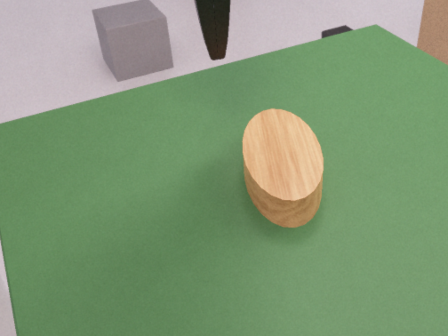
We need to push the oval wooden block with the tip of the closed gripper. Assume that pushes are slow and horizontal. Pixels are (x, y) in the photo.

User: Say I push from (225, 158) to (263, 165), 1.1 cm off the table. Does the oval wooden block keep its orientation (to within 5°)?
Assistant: Yes.
